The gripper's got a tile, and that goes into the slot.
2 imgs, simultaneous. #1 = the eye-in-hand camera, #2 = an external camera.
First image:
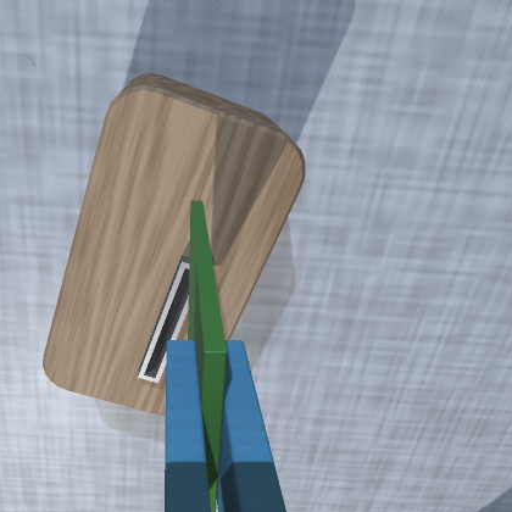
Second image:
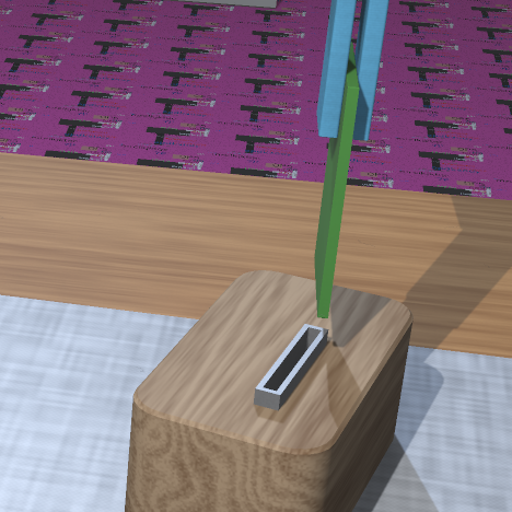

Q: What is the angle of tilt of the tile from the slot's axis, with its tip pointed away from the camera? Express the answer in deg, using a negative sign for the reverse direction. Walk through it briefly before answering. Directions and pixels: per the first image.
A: Tip at (194,273)
50 mm back along its center line: (204,392)
If it were straight, that would be at (204,392)
The difference has a component of 0.0 px away from the camera
At about 4.55 px/mm, that's 0.0 / 4.55 = 0.0 mm
Its rear end leans asin(0.0 / 50) = 0° that way
Answer: 0
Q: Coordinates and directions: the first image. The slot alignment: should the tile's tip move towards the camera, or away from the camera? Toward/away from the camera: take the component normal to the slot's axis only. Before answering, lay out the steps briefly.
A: The first image: tip at (194,273), slot at (169,326)
The second image: tip at (320,287), slot at (293,357)
Let g be the gap along the axis, d the offset away from the first image's camera, and s the offset to the right in the first image
s ≈ 7.4 mm
In the first image it looks -14.1 mm out along the axis: 0.51 g + 0.86 d - 0.04 s = -14.1
In the second image it looks 20.8 mm out along the axis: 0.88 g - 0.47 d + 0.05 s = 20.8
Solving: g = 11.1 mm, d = -22.6 mm
Answer: Away
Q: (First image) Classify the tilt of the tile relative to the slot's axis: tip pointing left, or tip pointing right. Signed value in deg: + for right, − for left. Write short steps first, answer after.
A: Tip at (194,273)
50 mm back along its center line: (204,392)
If it were straight, that would be at (204,392)
The difference has a component of 0.0 px left
At about 5.72 px/mm, that's 0.0 / 5.72 = 0.0 mm
Its rear end leans asin(0.0 / 50) = 0° that way
Answer: 0
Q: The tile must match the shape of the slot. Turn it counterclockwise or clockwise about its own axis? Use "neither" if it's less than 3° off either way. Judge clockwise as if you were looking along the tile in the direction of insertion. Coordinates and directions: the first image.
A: Clockwise
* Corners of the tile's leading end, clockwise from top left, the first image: (190,200), (202,200), (198,336), (187,336)
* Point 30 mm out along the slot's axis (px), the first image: (167,387)
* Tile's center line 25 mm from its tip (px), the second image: (331,206)
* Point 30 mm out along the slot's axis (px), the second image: (305,259)
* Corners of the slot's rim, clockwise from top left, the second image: (308,327), (321,330), (276,391), (262,387)
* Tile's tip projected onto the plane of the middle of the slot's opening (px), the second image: (316,322)
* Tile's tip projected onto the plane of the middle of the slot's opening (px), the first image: (193,256)
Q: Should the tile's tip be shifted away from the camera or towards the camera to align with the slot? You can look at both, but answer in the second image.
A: Towards
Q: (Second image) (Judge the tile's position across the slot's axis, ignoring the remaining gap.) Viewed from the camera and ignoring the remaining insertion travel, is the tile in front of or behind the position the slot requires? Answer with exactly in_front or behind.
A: behind
